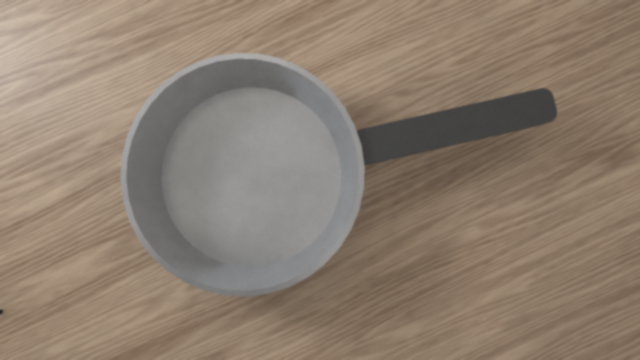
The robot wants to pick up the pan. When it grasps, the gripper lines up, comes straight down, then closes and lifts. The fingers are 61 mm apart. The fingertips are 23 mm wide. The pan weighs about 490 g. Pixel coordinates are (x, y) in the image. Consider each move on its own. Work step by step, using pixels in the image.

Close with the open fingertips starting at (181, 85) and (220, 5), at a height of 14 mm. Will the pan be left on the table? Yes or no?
Way in: a finger hits the pan at (172, 77).
Answer: Yes

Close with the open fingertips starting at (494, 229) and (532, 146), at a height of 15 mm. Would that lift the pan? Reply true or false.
Way in: a finger hits the pan at (536, 124).
Answer: false
